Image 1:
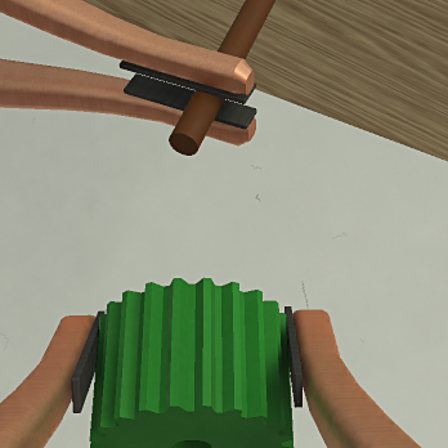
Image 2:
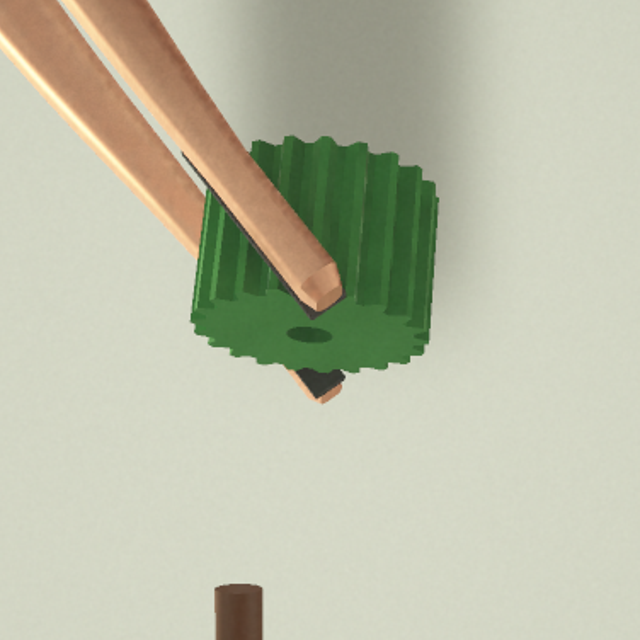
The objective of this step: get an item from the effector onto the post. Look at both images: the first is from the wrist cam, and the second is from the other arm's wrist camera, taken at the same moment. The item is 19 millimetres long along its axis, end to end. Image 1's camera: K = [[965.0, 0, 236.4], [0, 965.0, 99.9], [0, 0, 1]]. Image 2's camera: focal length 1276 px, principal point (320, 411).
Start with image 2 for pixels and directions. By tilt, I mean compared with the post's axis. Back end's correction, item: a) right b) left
b
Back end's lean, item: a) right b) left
a
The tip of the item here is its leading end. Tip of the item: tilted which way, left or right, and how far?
6° to the left
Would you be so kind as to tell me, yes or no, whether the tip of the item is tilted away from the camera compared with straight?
No
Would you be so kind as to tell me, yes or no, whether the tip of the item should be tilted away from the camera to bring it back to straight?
Yes
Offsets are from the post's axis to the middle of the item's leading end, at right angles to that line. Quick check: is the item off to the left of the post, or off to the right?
It's off to the right.
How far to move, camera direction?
12.2 mm toward the camera.
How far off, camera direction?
12.2 mm too far from the camera.
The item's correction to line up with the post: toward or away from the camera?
Toward
